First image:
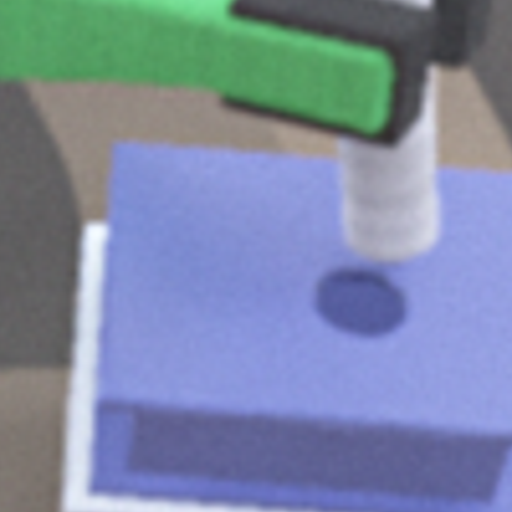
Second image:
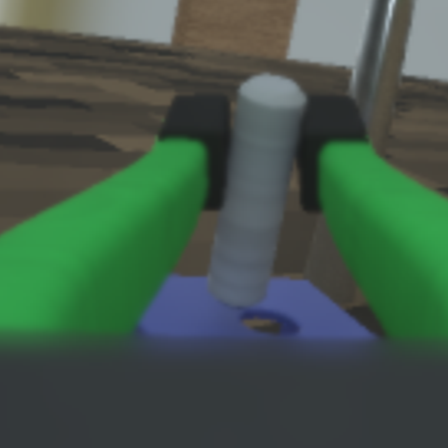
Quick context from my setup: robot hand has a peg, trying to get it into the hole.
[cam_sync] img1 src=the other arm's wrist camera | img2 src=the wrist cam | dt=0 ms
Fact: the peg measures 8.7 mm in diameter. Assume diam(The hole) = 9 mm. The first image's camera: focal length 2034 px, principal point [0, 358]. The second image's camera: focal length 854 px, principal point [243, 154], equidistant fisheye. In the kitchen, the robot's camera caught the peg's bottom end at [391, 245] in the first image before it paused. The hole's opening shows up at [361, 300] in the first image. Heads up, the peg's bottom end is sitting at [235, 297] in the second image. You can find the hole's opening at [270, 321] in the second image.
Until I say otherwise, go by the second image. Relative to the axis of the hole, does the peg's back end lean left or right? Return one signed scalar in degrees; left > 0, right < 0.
0
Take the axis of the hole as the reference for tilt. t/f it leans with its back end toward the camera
true
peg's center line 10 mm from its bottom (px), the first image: [387, 159]
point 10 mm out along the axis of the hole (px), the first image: [379, 224]
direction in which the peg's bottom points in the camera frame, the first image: [0.16, 0.77, 0.62]
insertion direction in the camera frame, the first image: [-0.04, 0.68, 0.73]
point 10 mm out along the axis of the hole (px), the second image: [284, 258]
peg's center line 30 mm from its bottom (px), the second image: [270, 106]
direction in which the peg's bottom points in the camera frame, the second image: [-0.16, 0.89, 0.43]
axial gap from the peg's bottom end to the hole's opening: 2.7 mm
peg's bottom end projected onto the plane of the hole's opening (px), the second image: [231, 314]
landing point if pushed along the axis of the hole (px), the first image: [386, 265]
